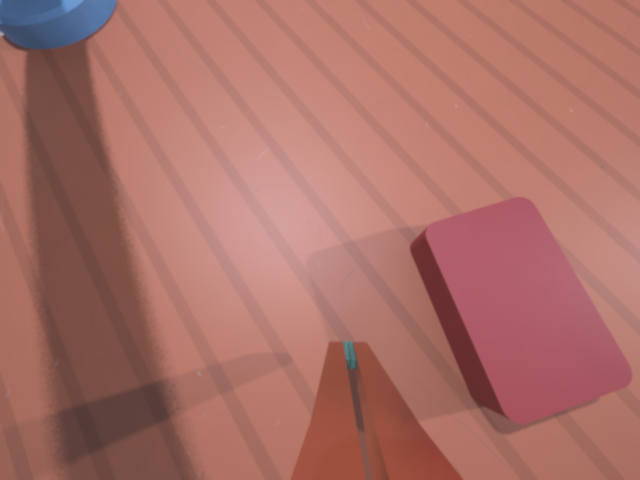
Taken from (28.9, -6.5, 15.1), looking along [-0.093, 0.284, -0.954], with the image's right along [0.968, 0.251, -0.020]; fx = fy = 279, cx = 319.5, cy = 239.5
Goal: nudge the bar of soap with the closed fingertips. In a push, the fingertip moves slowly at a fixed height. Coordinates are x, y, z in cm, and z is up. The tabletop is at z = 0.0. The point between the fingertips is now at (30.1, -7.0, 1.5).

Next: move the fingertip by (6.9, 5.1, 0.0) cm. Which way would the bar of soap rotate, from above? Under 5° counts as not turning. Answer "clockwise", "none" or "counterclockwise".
clockwise

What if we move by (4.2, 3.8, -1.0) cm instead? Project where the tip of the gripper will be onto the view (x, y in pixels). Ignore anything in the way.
(441, 289)
